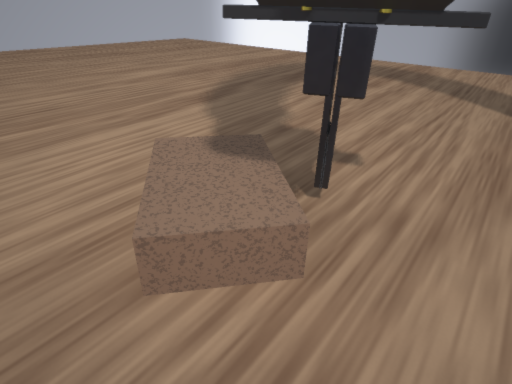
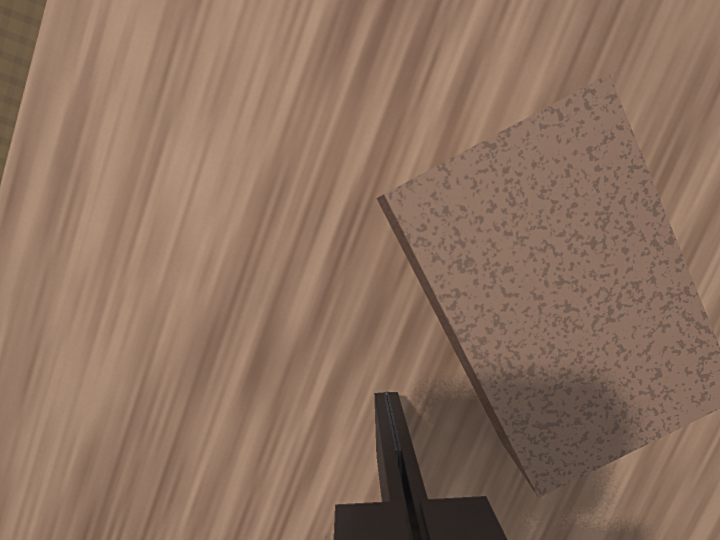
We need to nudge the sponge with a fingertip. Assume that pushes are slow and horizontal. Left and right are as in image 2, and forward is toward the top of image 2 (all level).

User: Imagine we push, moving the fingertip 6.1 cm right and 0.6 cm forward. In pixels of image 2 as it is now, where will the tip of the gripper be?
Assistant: [568, 402]

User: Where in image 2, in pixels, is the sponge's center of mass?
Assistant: [546, 291]

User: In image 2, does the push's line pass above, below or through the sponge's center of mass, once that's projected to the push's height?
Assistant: Below it

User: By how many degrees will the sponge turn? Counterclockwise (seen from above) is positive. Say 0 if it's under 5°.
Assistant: 28
